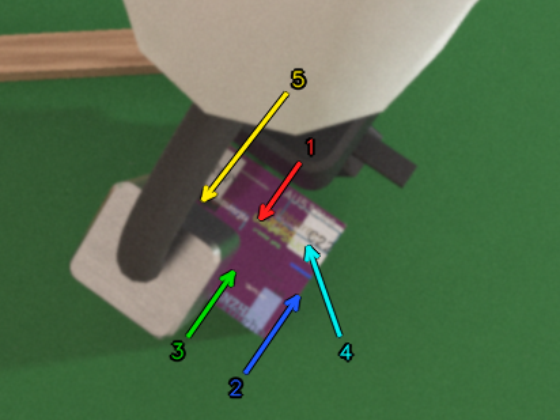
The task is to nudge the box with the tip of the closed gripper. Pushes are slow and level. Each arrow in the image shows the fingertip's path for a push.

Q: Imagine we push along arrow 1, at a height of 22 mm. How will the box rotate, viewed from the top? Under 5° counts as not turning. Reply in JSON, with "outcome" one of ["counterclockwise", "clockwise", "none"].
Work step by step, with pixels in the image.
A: The push goes from [299, 163] to [261, 218].
In the image, it goes mostly down.
The center of mass is at [245, 240].
The push's line passes through the center of mass.
Pushing down, through the center of mass, slides it with almost no turn.
Answer: {"outcome": "none"}
